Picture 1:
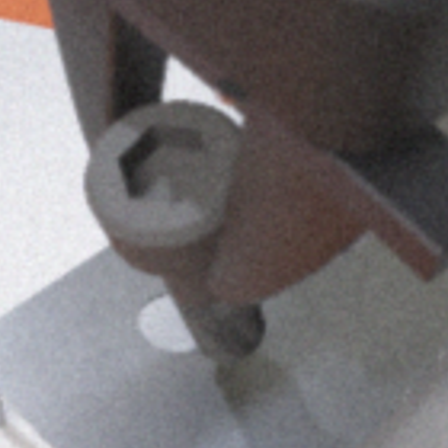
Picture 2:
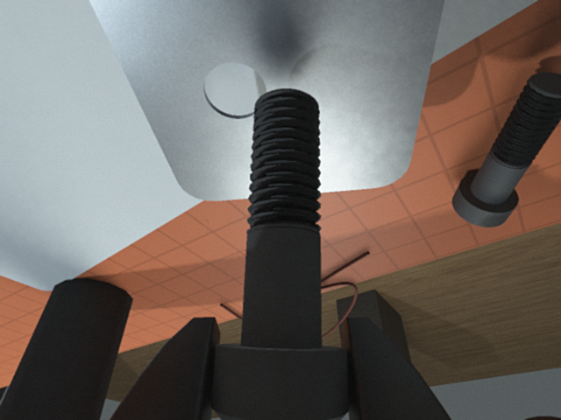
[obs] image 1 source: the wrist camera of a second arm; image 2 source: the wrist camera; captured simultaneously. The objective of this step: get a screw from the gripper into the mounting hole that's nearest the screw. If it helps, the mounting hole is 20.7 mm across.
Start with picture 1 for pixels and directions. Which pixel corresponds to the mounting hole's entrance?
[175, 320]
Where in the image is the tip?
[229, 330]
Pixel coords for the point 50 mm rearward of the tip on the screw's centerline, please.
[196, 244]
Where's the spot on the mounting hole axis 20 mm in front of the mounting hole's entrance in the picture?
[183, 278]
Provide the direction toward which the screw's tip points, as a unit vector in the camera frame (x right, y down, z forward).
[0.25, 0.44, 0.86]
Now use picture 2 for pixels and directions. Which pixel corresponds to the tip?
[286, 107]
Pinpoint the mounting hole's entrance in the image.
[235, 92]
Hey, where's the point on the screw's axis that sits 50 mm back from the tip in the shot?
[282, 276]
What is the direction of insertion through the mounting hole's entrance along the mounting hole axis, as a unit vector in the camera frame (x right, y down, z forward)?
[0.00, -0.76, 0.65]
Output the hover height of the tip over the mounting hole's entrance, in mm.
14 mm
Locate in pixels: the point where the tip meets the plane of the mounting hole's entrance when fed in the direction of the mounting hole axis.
[286, 83]
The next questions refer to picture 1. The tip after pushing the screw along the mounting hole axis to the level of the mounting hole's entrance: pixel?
[220, 356]
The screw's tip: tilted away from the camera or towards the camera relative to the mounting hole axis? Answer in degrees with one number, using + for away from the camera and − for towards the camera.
16
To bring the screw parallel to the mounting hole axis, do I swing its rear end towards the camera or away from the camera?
Away
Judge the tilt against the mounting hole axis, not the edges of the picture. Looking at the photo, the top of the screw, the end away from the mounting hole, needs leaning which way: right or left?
right
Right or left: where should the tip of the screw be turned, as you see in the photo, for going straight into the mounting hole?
left
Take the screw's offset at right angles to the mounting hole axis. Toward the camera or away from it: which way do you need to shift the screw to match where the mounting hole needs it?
Away
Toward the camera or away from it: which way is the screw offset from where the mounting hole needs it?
Toward
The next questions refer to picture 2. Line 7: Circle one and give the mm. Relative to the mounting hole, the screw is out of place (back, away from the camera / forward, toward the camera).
Forward, toward the camera, 5 mm
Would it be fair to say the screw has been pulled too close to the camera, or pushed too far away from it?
pulled
